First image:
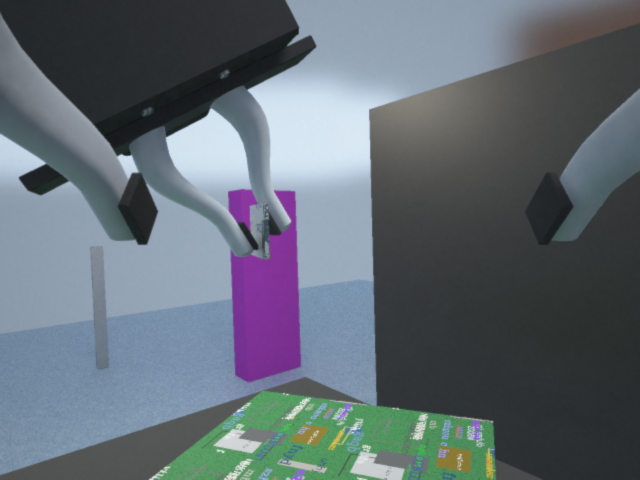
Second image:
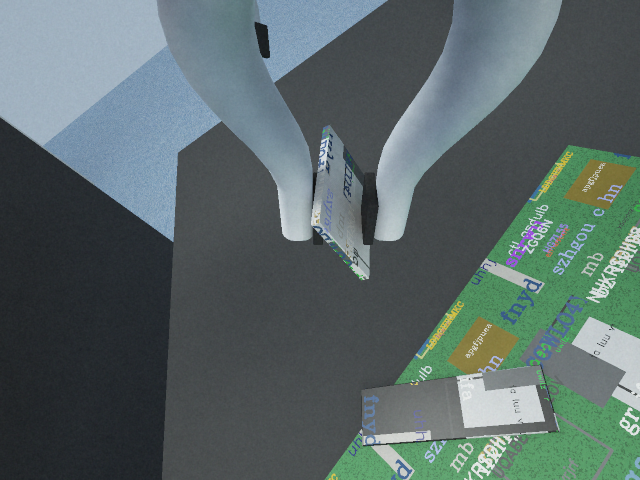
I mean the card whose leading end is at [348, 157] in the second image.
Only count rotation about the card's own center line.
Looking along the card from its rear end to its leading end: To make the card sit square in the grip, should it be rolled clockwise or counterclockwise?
clockwise
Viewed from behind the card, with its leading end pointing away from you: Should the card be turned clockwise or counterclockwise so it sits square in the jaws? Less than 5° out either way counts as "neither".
clockwise
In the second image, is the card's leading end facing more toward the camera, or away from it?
away
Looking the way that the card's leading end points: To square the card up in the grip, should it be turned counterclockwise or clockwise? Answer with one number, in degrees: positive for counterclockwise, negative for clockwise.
-30.6
